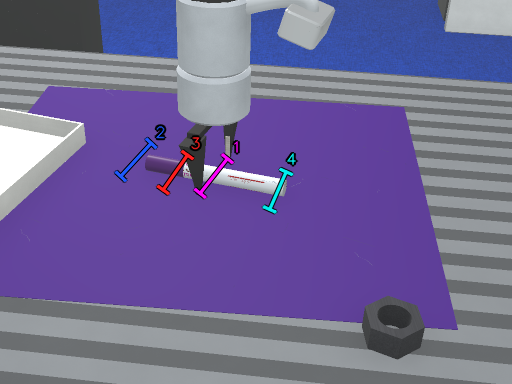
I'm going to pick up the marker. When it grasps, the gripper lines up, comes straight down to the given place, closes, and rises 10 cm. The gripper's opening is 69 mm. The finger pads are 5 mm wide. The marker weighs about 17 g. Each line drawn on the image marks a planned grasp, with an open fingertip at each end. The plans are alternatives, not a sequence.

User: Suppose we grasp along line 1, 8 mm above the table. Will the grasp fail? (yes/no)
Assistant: no

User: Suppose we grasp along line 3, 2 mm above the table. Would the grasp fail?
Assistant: No.
